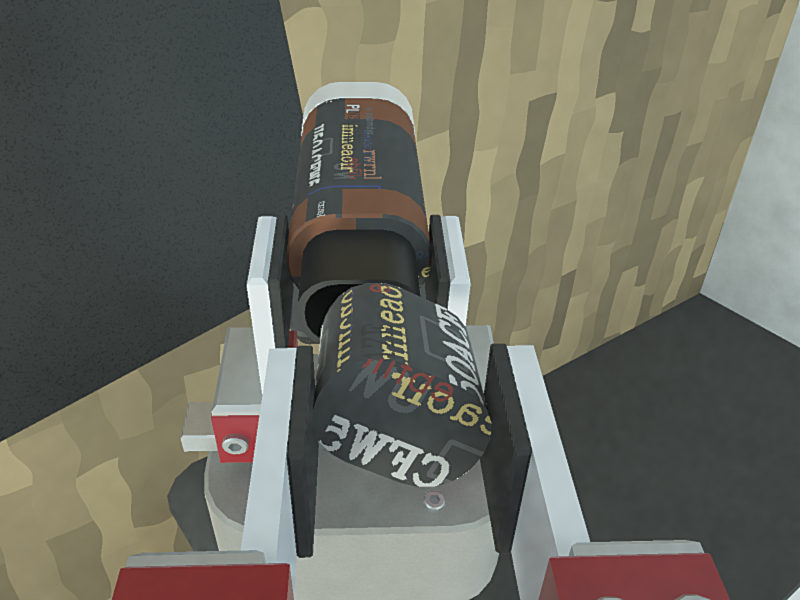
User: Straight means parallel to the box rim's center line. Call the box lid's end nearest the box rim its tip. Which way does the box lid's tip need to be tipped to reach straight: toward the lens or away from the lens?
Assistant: Toward the lens, by 11.6°.

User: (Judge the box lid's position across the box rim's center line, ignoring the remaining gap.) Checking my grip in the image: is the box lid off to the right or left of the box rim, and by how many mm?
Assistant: Right, 6 mm

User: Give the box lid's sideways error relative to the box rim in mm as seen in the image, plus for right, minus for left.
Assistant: +6 mm

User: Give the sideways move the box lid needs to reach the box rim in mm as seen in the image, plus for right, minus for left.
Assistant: -6 mm

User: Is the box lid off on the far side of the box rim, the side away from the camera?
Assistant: No

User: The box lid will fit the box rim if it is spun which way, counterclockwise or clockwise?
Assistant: counterclockwise

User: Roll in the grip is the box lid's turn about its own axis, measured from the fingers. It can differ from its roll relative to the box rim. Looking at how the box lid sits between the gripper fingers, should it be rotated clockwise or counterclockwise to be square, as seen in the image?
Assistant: Counterclockwise
